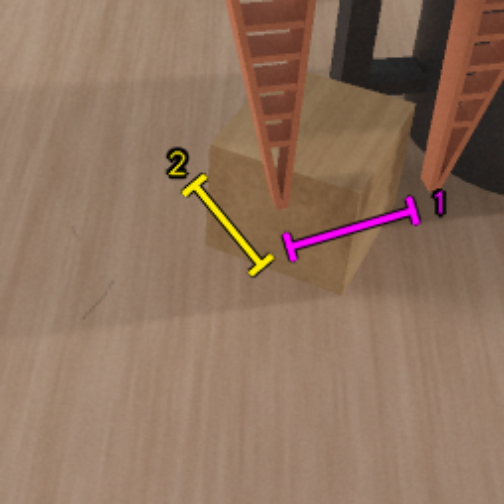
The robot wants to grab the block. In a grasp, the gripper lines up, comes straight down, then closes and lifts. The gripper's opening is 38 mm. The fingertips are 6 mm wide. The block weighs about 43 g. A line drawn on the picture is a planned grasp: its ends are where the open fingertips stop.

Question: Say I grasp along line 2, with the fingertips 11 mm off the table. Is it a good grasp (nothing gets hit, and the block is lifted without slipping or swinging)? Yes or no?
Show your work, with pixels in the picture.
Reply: Open fingertips: (194, 185) and (261, 265)
Way in: clear.
The fingers overlap it by 26 mm from their tips.
They only catch its edge, so the first finger pushes it aside.
Answer: No
